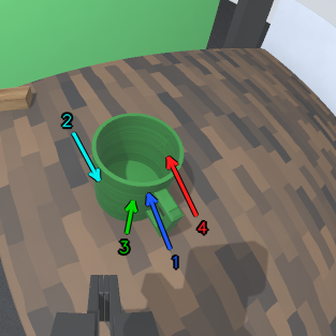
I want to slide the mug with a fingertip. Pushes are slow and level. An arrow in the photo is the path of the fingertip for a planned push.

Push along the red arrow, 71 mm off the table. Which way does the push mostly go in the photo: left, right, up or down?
up

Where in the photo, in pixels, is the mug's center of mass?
(135, 178)

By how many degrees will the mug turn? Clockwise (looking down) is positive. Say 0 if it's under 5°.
-24
